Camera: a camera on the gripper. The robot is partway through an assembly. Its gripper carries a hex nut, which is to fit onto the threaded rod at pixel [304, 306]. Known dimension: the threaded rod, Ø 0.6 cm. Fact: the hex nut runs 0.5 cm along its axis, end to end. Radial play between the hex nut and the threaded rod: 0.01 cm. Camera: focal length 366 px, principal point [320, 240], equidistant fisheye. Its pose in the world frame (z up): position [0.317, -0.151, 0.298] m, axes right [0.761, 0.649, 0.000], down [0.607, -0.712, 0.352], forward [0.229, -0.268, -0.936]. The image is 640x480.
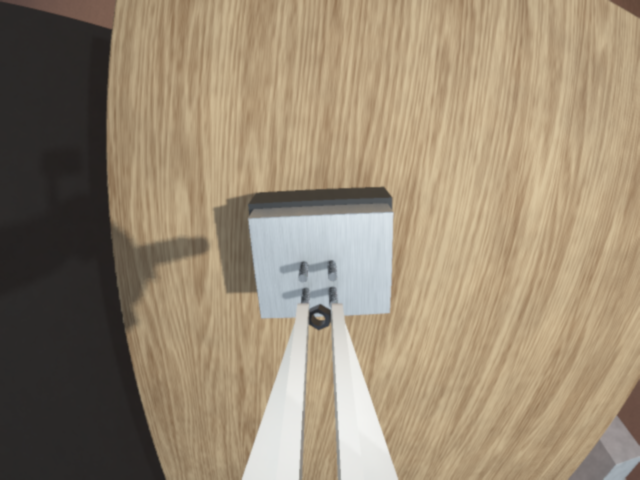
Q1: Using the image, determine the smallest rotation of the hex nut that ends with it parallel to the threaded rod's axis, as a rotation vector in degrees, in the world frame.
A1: [-7, 12, 0]
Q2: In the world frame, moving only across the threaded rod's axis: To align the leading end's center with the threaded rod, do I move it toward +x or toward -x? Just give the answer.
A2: +x
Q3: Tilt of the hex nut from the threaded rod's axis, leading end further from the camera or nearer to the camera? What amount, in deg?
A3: Can't tell exactly from this view: probably between 7.0° nearer and 21.0° further. I'd look again from closer, or from another side.
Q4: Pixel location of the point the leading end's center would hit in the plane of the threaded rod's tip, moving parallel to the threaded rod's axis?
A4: [320, 256]
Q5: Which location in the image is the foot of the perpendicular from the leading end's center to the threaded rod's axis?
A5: [300, 372]
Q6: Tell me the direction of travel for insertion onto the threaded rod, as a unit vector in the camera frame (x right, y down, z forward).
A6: [0.00, -0.35, 0.94]
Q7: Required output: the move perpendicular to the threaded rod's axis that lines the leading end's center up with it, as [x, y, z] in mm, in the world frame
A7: [15.1, -33.3, 0.0]
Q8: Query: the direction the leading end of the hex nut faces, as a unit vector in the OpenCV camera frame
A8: [0.23, -0.30, 0.93]
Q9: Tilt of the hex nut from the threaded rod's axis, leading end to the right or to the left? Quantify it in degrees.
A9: Can't tell exactly from this view: probably between 4.0° left and 25.0° right. I'd look again from closer, or from another side.
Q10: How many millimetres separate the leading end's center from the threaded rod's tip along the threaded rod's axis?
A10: 65 mm
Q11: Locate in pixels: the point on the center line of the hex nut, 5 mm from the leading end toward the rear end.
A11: [318, 319]
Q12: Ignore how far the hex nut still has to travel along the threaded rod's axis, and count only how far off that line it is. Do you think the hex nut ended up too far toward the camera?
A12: Yes
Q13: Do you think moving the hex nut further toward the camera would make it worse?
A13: Yes
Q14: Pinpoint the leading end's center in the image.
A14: [320, 314]
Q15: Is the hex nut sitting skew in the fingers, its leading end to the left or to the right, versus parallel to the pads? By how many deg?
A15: Right, 13.4°
